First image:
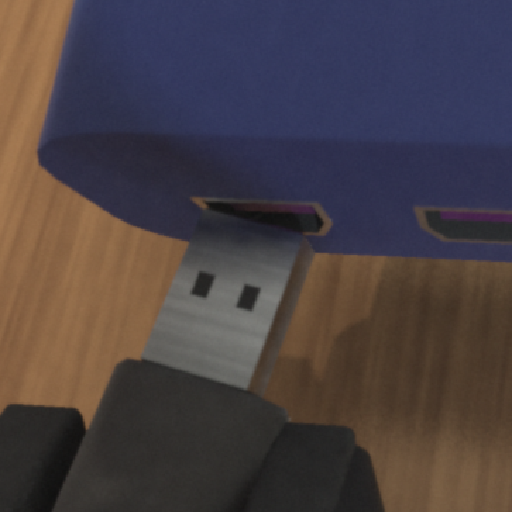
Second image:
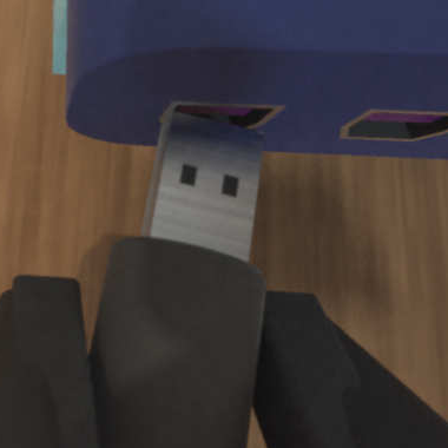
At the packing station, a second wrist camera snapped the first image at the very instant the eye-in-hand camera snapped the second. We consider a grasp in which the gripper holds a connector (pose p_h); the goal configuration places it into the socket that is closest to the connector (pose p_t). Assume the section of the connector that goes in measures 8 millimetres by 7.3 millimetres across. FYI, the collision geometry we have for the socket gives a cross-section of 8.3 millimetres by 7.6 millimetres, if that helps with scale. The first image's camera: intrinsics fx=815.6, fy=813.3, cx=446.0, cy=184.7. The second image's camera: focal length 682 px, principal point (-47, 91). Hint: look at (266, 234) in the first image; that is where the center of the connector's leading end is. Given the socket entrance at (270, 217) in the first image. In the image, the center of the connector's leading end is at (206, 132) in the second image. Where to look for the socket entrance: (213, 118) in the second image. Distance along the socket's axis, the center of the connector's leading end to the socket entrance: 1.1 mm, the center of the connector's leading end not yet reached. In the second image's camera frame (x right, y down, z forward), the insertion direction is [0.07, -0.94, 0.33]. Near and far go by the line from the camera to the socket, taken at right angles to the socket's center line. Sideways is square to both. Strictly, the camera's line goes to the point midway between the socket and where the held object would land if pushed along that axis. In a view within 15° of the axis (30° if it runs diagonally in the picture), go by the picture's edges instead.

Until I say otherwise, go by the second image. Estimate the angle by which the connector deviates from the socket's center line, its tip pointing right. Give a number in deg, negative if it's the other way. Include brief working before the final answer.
Tip at (206, 132)
20 mm back along its center line: (170, 353)
If it were straight, that would be at (219, 362)
The difference has a component of 47.8 px left
At about 12.72 px/mm, that's 47.8 / 12.72 = 3.8 mm
Its back end leans asin(3.8 / 20) = 11° that way, so its tip points right
Answer: 11
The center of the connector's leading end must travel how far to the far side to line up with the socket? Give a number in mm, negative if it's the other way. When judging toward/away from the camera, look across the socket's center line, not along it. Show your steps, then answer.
The second image: tip at (206, 132), socket at (213, 118)
The first image: tip at (266, 234), socket at (270, 217)
Let g be the gap along the axis, d the offset away from the second image's camera, and s the offset to the right in the second image
s ≈ -0.7 mm
In the second image it looks 1.3 mm out along the axis: 0.96 g + 0.29 d = 1.3
In the first image it looks -0.1 mm across the axis (right is positive): 0.56 d + 0.83 s = -0.1
Solving: g = 1.1 mm, d = 0.9 mm
Answer: -0.9
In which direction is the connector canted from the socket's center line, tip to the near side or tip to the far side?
Far side
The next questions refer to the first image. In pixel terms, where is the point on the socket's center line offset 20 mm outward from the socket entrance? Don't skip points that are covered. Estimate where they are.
(230, 492)
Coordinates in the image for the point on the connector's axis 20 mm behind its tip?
(164, 497)
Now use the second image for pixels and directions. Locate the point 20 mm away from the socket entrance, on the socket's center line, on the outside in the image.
(227, 349)
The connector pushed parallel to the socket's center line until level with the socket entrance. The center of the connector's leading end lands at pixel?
(205, 121)
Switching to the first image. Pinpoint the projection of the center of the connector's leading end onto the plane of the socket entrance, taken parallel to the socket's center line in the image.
(268, 221)
